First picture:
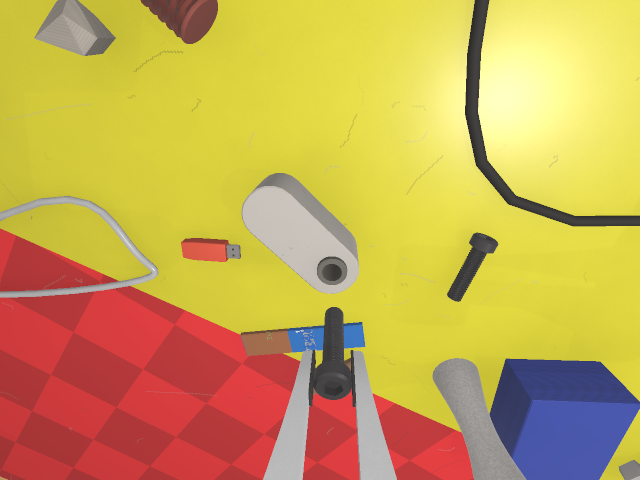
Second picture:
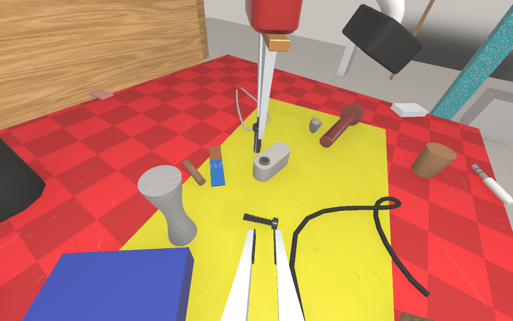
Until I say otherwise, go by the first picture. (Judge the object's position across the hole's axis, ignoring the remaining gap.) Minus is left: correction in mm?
-1.7 mm

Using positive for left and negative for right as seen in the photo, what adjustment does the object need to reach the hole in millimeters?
+1.7 mm

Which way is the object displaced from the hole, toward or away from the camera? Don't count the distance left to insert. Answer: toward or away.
away
